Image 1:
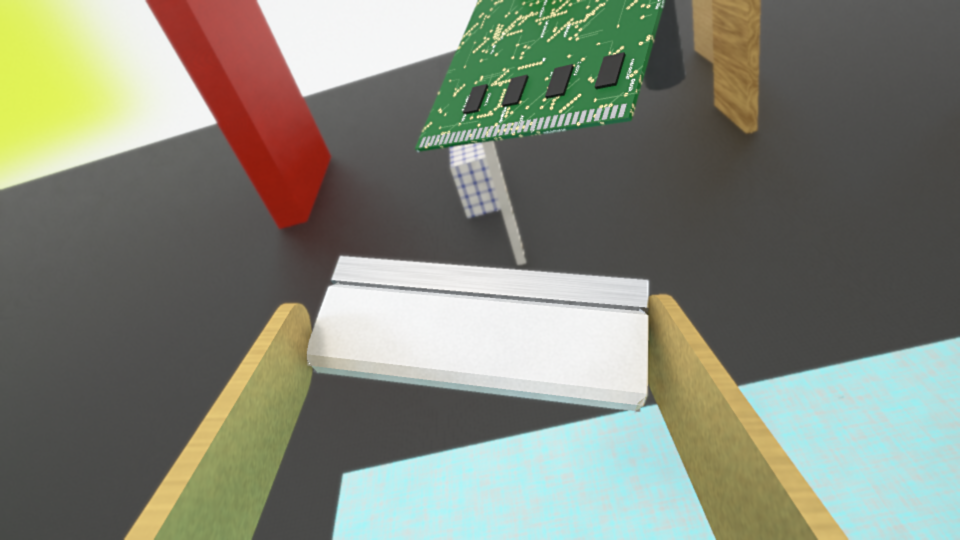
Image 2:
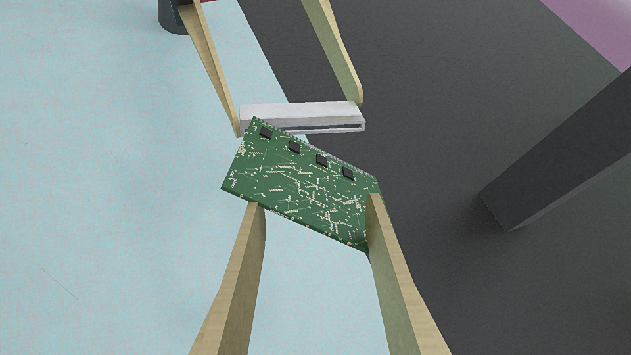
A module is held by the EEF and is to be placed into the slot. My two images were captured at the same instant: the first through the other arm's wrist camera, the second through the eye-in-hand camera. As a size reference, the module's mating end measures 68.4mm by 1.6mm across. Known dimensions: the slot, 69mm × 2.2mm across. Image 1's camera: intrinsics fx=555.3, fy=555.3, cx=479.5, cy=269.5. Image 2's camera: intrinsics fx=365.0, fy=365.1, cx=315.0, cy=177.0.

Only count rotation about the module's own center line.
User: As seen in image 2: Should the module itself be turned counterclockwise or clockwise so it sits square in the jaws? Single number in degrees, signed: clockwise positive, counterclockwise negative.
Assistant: -30

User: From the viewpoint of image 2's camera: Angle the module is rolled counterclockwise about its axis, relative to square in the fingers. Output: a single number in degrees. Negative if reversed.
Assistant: -30
